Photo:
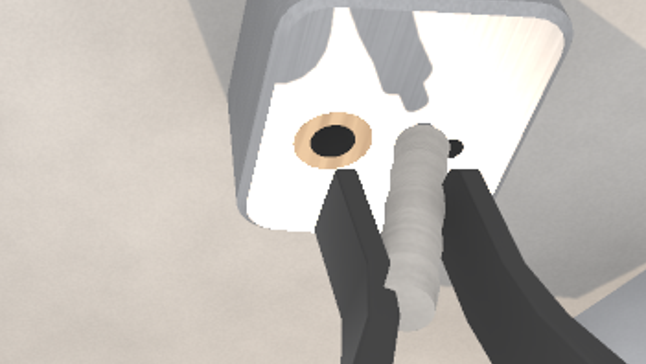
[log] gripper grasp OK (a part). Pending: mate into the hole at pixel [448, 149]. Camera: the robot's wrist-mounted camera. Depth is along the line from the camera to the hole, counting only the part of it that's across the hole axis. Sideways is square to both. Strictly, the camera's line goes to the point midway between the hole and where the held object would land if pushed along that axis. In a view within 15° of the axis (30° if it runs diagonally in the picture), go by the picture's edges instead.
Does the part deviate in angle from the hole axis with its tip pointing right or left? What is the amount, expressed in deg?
Right, 10 degrees

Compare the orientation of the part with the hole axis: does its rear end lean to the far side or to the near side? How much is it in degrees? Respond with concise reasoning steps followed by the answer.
Tip at (423, 132)
30 mm back along its center line: (410, 239)
If it were straight, that would be at (468, 278)
The difference has a component of 42.0 px to the near side
At about 4.97 px/mm, that's 42.0 / 4.97 = 8.5 mm
Its rear end leans asin(8.5 / 30) = 16° that way, so its tip points to the far side
Answer: Near side, 16 degrees

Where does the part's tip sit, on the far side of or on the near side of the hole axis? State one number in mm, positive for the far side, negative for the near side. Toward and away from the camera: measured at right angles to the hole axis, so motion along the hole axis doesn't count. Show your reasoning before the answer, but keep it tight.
Tip at (423, 132), hole at (448, 149)
Gap along the axis ≈ 3.1 mm
Pushed straight in, it lands at (419, 120)
Its miss has a component of 35.9 px to the near side
Scale that way ≈ 4.57 px/mm
Offset = 35.9 / 4.57 = 7.9 mm
Answer: -7.9
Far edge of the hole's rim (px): (451, 157)
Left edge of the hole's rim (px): (434, 152)
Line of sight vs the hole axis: 44 degrees
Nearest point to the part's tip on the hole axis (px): (453, 162)
